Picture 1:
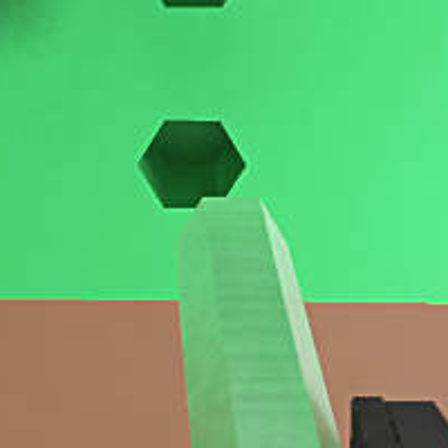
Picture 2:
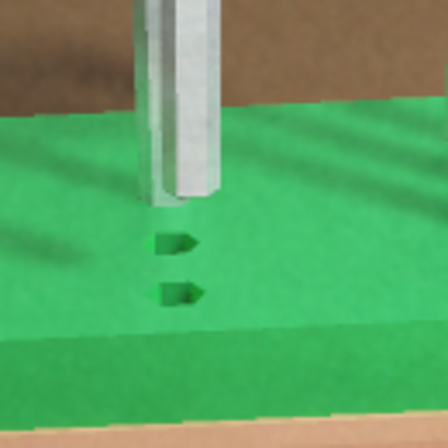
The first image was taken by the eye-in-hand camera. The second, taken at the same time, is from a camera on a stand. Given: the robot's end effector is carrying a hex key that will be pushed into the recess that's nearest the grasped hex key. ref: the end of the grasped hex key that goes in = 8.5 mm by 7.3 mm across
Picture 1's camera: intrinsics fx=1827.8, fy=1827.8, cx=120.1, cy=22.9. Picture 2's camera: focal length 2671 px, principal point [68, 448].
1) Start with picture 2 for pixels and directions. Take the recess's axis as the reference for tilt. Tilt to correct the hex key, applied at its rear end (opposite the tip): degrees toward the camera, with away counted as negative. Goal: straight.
5°
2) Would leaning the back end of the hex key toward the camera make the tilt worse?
No
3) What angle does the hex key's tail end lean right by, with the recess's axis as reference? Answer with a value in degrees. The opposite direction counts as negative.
1
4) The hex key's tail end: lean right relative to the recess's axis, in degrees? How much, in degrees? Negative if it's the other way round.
1
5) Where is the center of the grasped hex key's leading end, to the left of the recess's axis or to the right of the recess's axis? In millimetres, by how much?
3 mm right
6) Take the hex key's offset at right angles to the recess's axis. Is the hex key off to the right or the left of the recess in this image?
The right
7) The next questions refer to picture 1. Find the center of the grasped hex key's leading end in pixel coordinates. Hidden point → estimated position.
[230, 242]
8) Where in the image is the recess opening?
[191, 164]
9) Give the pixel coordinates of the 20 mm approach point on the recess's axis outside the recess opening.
[195, 269]
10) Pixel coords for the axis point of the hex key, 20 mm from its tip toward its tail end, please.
[248, 345]
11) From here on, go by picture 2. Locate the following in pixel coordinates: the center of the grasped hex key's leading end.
[191, 191]
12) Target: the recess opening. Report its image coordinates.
[175, 293]
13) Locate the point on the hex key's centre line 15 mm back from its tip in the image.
[190, 91]
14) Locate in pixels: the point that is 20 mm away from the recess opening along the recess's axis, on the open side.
[172, 168]
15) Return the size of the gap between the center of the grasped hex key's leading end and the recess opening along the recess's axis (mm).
16
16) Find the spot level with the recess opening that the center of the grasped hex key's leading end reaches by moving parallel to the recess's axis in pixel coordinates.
[193, 292]
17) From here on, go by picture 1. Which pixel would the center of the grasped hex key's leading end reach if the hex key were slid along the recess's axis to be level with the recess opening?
[223, 161]
